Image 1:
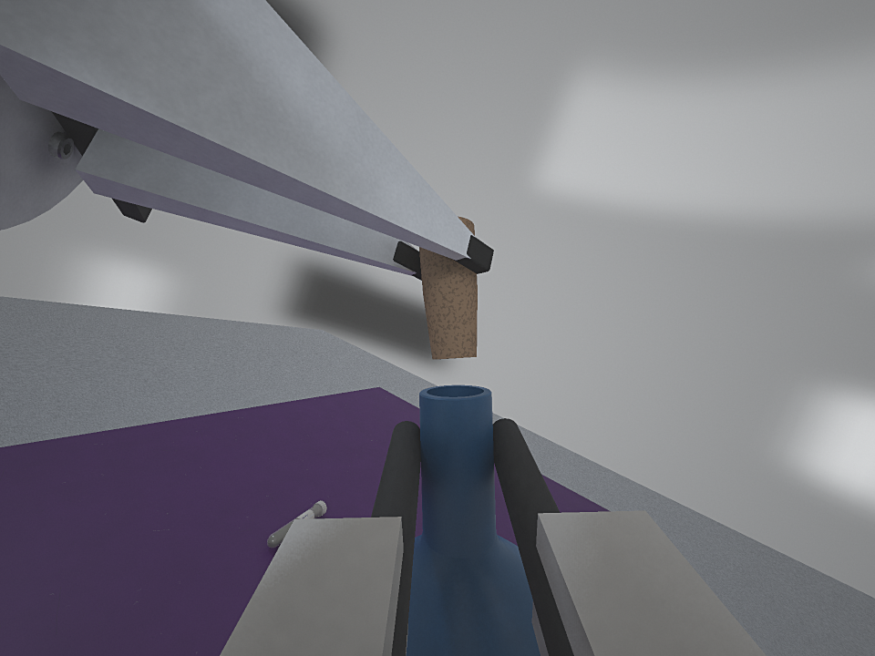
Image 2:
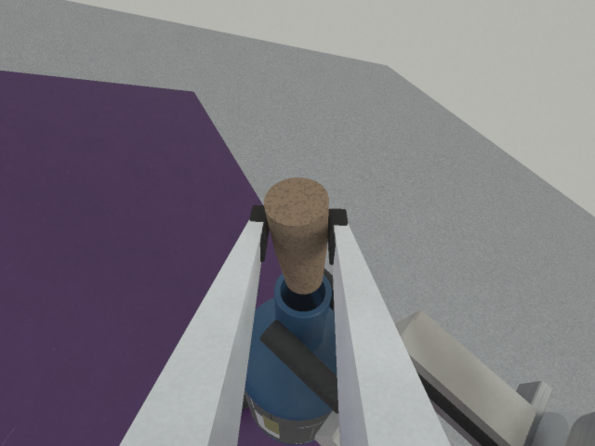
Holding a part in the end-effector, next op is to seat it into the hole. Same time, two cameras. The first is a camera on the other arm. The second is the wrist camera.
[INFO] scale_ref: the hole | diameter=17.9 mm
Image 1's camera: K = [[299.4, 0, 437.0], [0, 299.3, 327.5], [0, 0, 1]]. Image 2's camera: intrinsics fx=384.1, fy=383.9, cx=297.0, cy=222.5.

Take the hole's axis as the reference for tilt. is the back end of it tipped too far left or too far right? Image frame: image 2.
left
